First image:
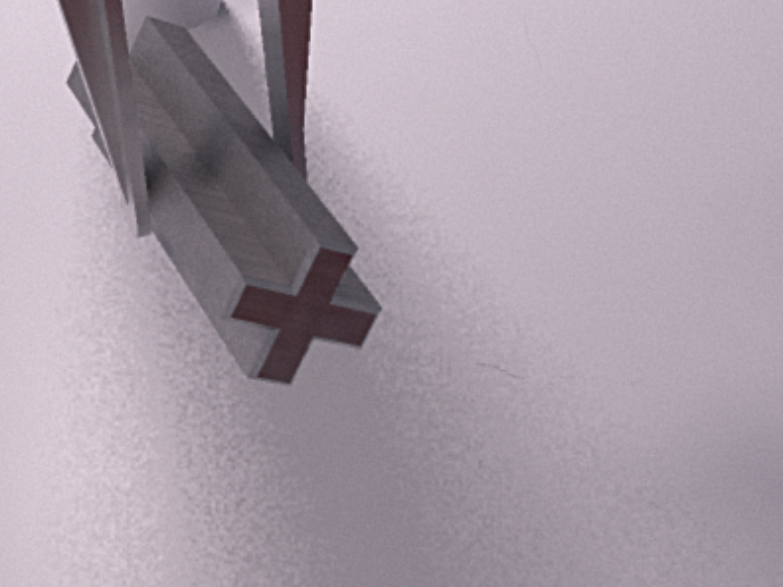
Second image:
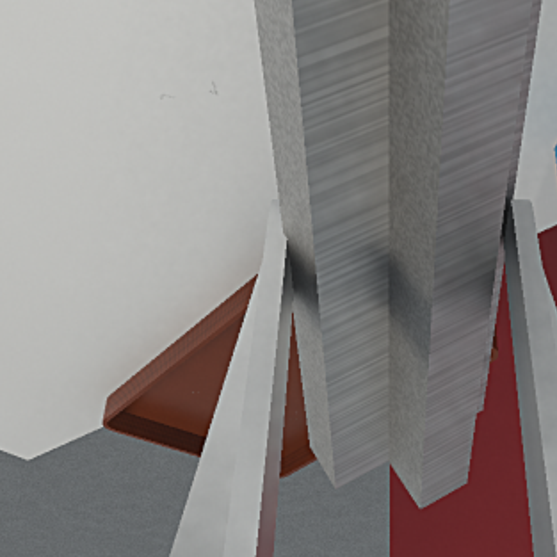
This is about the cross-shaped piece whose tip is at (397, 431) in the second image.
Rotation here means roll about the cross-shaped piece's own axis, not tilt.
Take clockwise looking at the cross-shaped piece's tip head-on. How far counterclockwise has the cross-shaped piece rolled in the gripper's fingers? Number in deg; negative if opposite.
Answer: -31
